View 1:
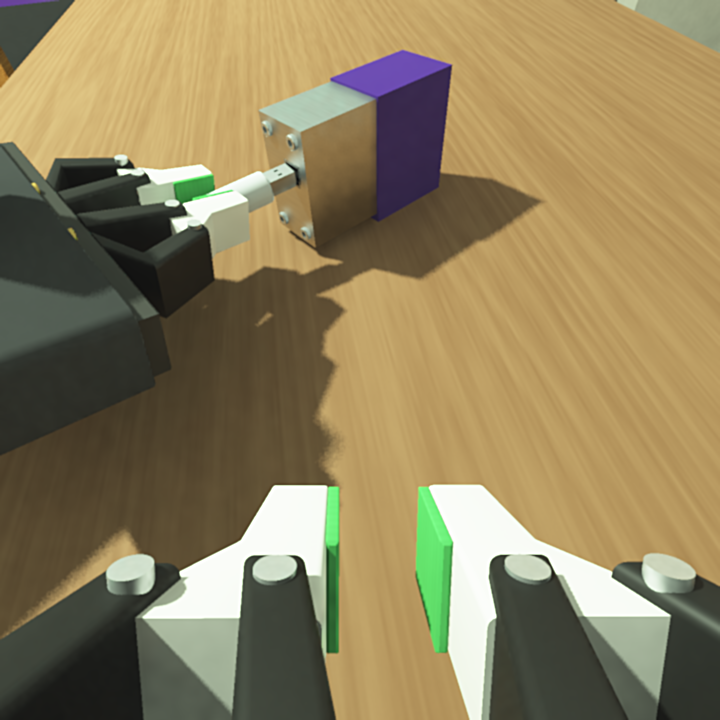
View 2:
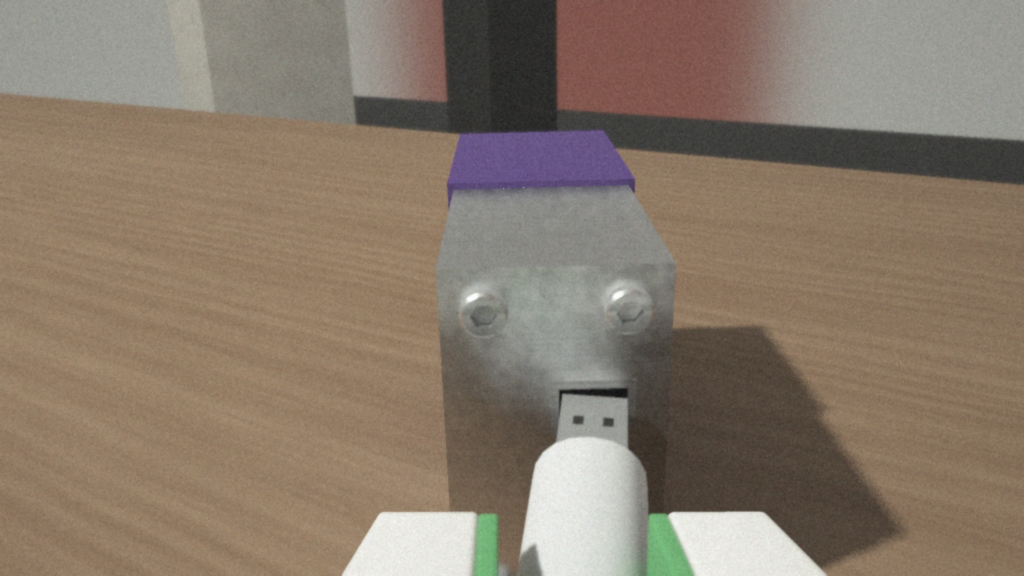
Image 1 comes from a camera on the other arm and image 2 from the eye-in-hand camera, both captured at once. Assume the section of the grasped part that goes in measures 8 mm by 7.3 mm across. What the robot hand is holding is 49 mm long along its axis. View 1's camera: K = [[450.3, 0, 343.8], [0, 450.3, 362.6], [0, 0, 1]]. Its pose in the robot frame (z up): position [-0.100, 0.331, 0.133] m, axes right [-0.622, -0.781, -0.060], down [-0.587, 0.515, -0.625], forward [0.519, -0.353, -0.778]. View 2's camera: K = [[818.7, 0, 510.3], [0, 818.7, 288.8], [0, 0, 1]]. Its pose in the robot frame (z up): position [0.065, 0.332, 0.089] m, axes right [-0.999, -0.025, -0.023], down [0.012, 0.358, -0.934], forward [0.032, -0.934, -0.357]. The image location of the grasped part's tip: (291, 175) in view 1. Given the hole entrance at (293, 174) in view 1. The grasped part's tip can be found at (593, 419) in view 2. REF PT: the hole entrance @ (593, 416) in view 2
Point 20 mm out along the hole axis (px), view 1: (253, 193)
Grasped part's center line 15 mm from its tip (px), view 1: (260, 189)
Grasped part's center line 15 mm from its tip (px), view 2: (588, 497)
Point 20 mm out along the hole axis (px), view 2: (612, 512)
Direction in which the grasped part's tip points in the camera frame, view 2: [0.13, -0.42, 0.90]
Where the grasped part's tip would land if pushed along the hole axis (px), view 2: (593, 416)
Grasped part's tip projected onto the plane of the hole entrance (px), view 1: (293, 174)
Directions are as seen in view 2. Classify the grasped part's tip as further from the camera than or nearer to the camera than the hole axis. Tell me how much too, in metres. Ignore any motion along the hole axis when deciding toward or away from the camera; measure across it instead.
0.0000 m
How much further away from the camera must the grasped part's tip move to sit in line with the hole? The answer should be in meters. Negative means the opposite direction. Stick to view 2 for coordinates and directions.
0.0000
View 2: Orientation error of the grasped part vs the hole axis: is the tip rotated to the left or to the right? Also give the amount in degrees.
Right, 9°
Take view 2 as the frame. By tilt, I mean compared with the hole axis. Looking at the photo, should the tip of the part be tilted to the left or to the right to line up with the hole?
To the left.
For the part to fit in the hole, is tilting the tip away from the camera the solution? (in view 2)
Yes
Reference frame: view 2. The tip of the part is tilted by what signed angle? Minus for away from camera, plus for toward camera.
+2°
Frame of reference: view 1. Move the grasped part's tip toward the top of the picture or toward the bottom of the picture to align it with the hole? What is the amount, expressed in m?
0.0000 m
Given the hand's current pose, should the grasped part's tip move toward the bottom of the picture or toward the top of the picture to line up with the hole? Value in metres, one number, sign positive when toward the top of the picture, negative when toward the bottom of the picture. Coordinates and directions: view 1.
0.0000
